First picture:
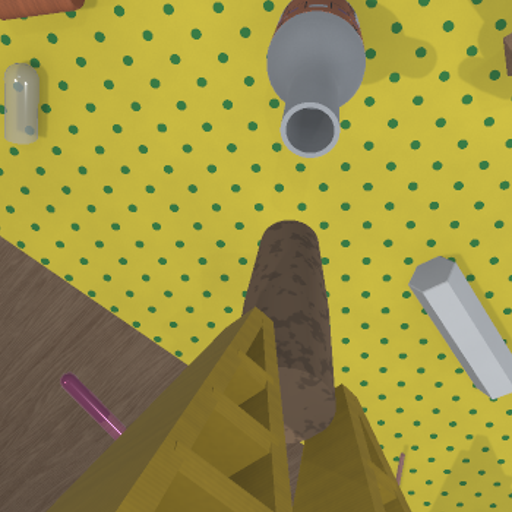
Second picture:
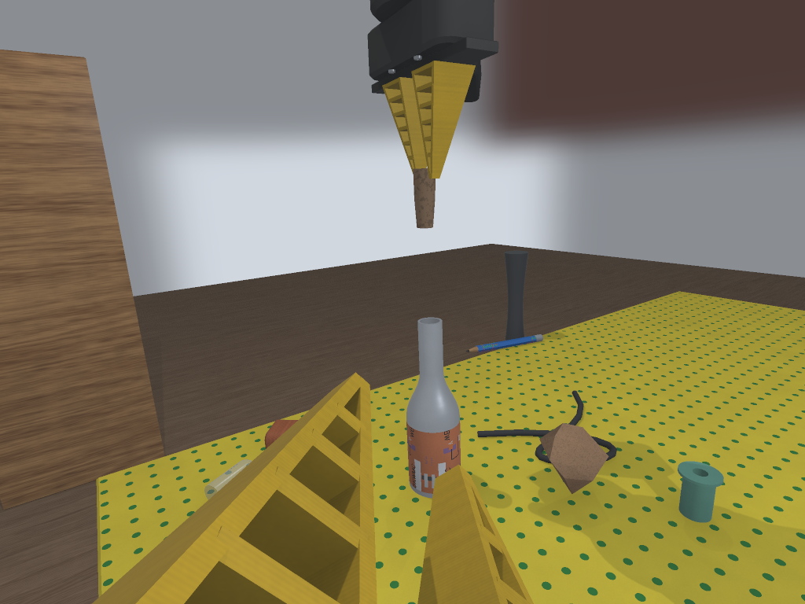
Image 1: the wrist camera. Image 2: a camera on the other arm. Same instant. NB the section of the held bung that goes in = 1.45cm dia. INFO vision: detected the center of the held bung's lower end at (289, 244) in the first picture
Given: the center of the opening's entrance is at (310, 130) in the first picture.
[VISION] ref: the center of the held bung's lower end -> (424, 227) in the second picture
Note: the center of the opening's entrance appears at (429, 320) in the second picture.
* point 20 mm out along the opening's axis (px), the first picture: (307, 157)
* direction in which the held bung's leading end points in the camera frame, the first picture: [0.03, -0.49, 0.87]
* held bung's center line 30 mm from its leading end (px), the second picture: (424, 183)
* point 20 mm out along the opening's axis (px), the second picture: (429, 294)
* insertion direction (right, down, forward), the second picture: [0.05, 0.97, 0.25]
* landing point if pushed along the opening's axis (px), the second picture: (428, 319)
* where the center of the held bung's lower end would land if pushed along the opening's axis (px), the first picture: (303, 122)

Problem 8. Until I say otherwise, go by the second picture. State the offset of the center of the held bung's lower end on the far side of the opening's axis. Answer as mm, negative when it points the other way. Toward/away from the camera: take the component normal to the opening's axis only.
3

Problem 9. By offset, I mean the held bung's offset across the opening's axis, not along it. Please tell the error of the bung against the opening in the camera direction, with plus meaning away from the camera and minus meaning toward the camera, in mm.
+3 mm

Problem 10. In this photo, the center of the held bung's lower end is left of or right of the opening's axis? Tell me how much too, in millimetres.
left, 1 mm

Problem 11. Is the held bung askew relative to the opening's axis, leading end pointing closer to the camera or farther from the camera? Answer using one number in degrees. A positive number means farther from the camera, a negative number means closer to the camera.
2

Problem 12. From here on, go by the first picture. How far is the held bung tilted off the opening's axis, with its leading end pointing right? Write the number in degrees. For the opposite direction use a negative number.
-2
